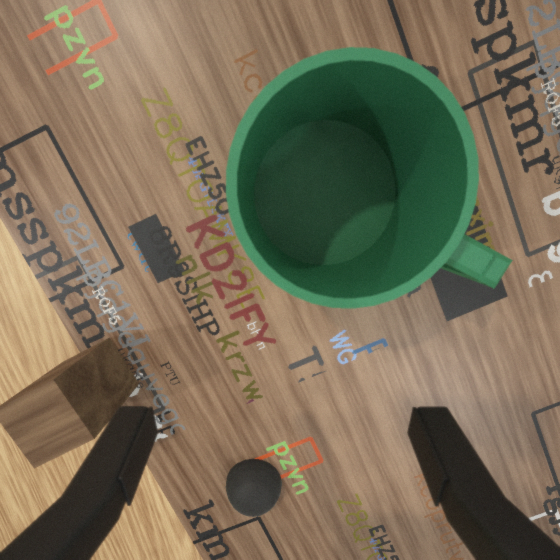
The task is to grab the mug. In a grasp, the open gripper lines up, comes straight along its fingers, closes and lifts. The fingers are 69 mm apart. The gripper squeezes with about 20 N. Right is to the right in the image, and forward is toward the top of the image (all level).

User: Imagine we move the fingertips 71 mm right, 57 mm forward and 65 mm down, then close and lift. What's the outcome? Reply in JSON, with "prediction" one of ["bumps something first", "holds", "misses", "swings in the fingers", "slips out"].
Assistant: {"prediction": "holds"}

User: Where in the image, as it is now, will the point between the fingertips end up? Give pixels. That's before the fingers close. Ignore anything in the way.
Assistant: [452, 205]

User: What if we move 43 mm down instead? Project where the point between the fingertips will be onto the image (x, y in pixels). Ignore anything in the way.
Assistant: [282, 356]

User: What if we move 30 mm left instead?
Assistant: [170, 419]

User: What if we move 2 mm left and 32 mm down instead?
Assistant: [275, 368]

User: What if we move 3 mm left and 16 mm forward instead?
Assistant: [271, 365]

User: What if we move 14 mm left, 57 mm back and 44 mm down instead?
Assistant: [249, 481]

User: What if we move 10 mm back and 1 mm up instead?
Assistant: [282, 454]

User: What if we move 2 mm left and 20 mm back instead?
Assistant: [276, 484]
